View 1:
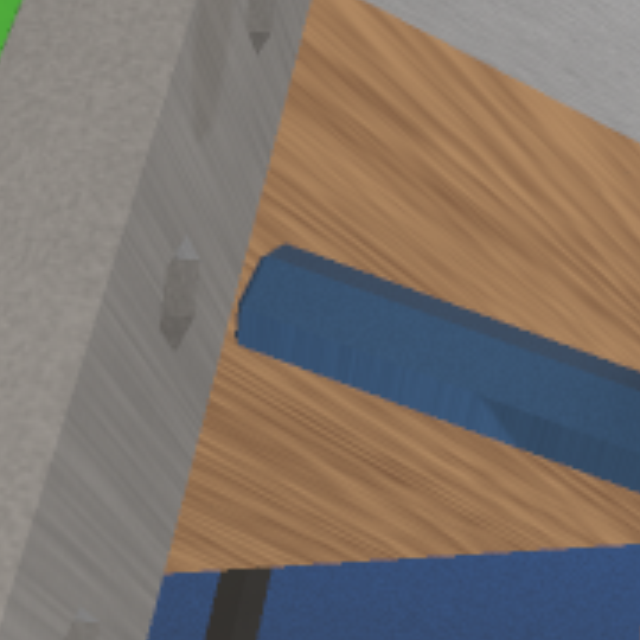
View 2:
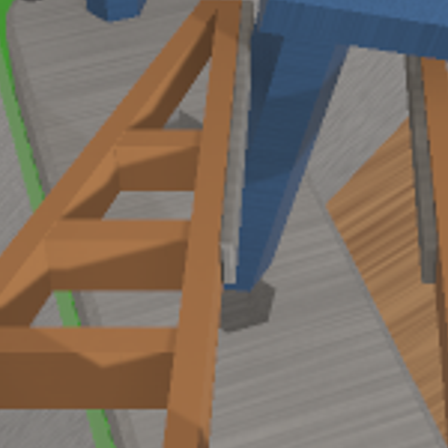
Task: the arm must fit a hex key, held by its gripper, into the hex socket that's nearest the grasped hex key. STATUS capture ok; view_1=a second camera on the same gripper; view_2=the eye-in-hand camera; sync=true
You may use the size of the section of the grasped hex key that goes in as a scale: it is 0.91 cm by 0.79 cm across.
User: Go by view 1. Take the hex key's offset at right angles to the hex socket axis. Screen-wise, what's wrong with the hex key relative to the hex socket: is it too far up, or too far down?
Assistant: It's too far up on the screen.
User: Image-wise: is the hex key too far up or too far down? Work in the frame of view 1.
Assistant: Too far up
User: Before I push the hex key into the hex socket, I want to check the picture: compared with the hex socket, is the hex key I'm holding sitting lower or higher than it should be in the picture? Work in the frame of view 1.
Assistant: higher
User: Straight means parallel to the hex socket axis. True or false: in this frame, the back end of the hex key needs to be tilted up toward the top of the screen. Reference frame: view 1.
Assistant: True
